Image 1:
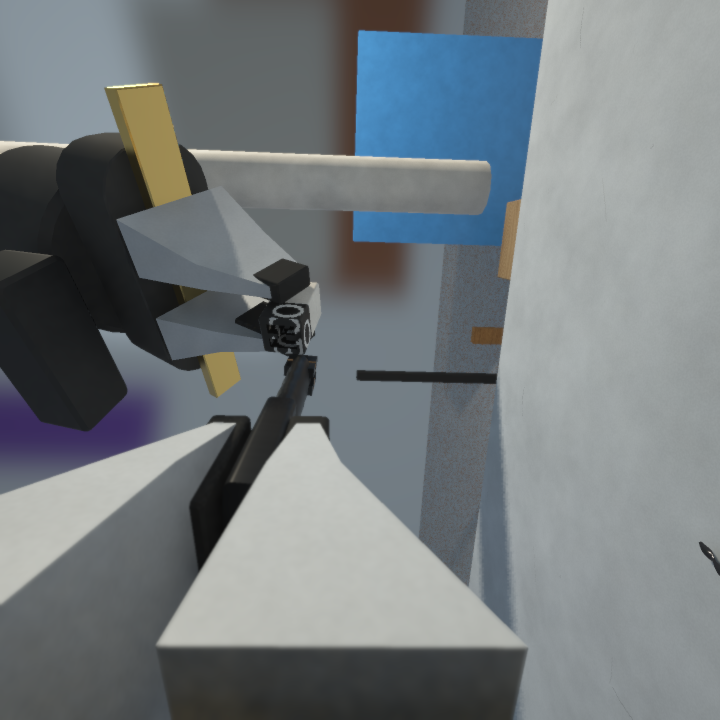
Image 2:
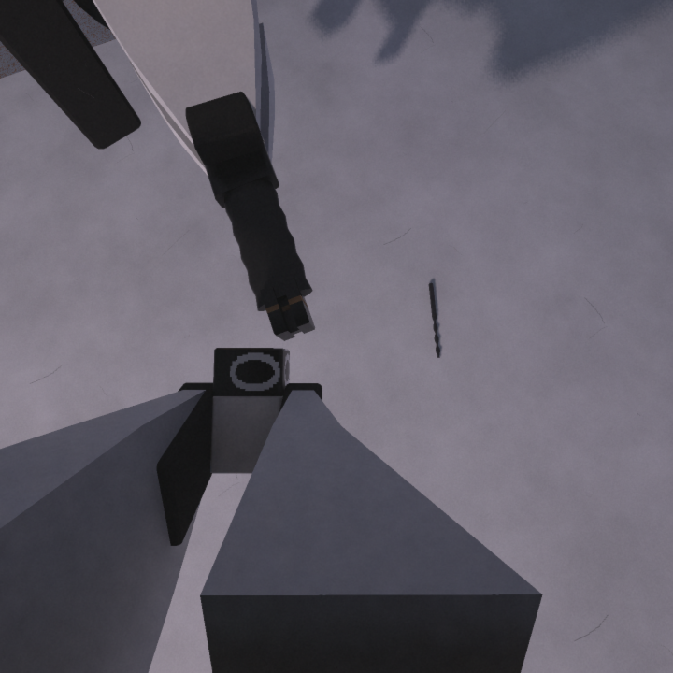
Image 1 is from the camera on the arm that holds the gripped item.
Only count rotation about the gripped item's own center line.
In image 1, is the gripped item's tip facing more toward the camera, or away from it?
Away
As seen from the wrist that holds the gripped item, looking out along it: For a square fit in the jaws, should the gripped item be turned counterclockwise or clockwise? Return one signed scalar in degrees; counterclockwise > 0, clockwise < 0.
6
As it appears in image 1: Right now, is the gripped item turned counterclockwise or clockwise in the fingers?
Clockwise
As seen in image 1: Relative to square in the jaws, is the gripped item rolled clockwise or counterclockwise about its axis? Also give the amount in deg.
Clockwise, 6 degrees
